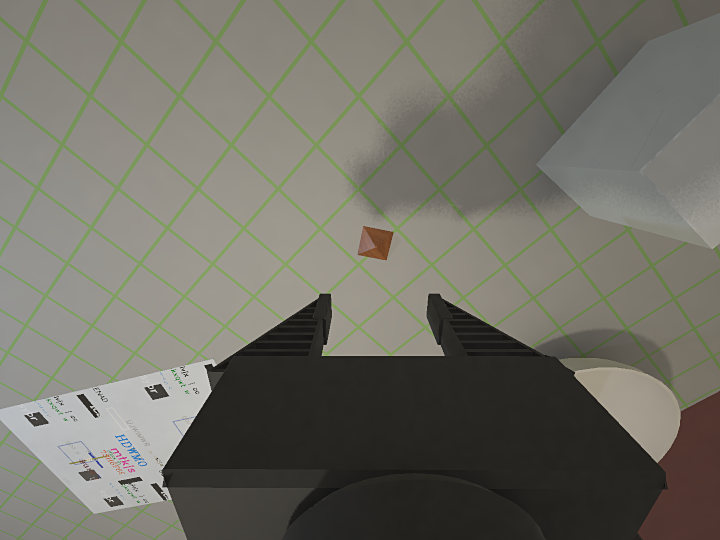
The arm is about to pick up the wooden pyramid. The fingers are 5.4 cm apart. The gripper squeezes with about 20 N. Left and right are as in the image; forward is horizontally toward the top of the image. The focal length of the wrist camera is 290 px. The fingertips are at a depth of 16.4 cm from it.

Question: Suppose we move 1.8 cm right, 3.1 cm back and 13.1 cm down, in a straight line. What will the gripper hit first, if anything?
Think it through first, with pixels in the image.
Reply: Path of the gripper's tip: (379, 305) to (388, 269)
Height above the table: 11.7 cm to -1.4 cm
After 12.3 cm, a finger hits the table at (354, 265).
Answer: The table
